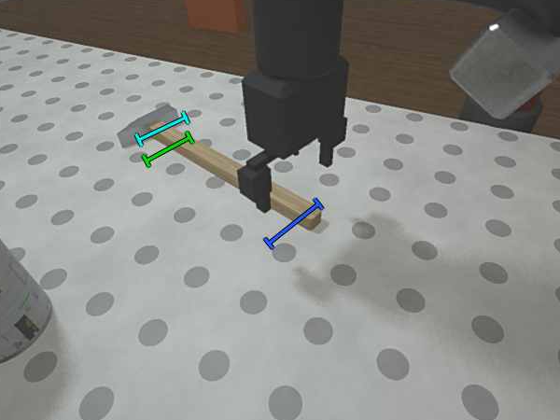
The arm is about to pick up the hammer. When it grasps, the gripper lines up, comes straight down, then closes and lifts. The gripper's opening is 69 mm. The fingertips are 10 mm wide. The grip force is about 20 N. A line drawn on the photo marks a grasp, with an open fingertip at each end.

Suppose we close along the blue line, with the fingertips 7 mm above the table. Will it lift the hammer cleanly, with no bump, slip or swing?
No
